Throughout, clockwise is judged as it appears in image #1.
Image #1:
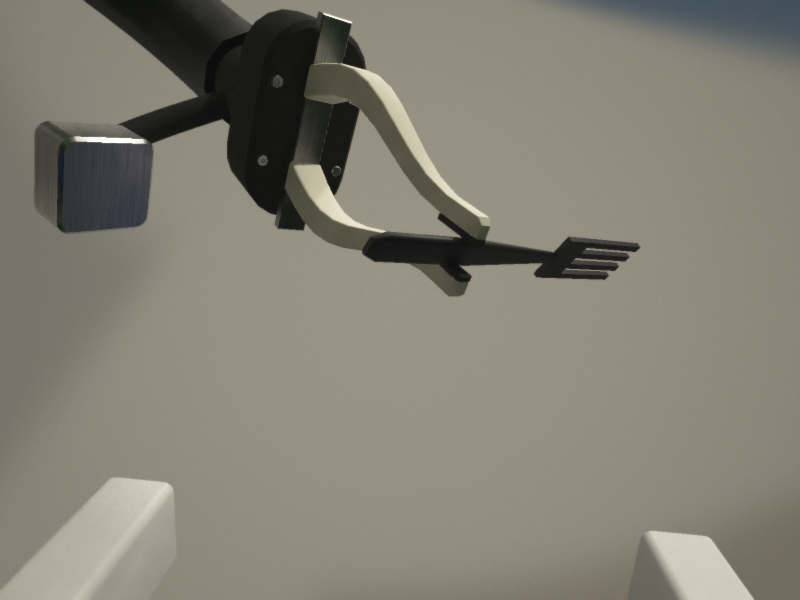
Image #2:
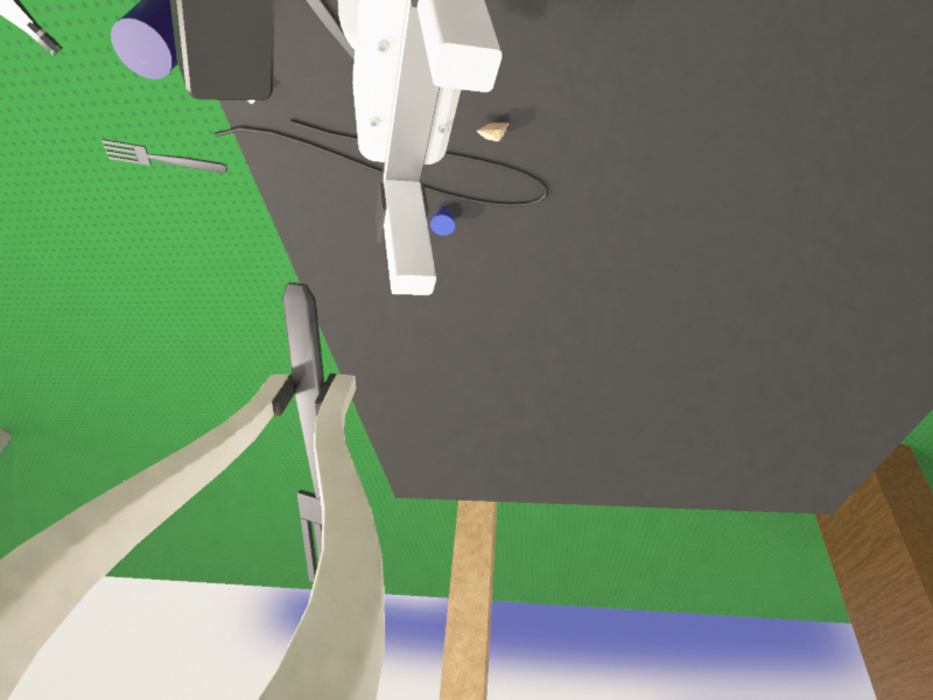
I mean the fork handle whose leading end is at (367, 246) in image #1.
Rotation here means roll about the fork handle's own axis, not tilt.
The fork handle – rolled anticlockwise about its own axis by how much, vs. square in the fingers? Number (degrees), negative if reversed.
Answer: -22.3
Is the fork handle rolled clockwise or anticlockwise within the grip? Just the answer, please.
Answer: Clockwise
